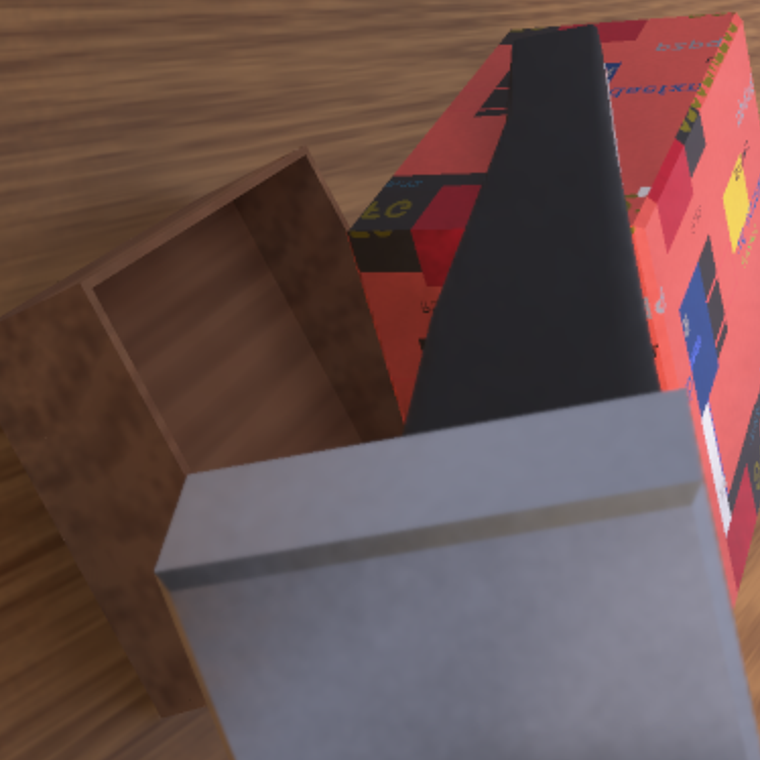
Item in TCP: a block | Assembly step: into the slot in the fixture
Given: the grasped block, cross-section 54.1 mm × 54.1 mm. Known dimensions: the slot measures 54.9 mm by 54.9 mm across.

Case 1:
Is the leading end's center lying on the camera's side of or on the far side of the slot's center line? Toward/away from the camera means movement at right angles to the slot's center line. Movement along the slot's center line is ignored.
Camera's side

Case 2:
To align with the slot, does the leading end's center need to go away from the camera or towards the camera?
Away

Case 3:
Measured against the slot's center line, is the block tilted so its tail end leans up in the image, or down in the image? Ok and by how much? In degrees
19.9° down

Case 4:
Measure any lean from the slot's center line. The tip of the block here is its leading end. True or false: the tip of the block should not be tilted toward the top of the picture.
True

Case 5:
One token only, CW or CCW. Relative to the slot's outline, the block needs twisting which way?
CW

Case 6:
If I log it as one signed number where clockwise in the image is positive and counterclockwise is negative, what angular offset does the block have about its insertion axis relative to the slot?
-10.8°

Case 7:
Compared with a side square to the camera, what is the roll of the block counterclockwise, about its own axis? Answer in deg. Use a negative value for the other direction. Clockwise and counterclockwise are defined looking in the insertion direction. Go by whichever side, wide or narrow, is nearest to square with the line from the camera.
34.1

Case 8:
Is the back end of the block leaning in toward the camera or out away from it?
away

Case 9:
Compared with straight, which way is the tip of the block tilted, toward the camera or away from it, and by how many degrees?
Toward the camera, 4.7°

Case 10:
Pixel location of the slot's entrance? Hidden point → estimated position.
(301, 380)

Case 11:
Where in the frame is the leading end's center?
(482, 299)

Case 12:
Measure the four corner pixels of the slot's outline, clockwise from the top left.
(91, 288), (305, 154), (464, 451), (297, 665)

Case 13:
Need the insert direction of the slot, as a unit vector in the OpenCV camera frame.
[-0.80, 0.40, 0.44]

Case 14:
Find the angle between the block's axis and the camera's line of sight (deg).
65.8

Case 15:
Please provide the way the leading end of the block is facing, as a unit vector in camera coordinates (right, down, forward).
[-0.92, 0.07, 0.40]

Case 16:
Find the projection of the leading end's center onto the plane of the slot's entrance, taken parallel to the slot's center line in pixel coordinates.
(288, 377)
